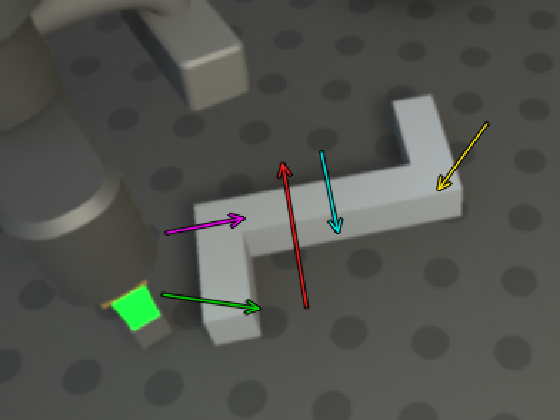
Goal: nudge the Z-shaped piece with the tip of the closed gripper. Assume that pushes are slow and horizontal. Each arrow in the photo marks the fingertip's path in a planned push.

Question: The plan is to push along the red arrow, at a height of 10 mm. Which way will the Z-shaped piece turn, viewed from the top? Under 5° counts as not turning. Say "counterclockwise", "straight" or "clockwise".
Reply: clockwise
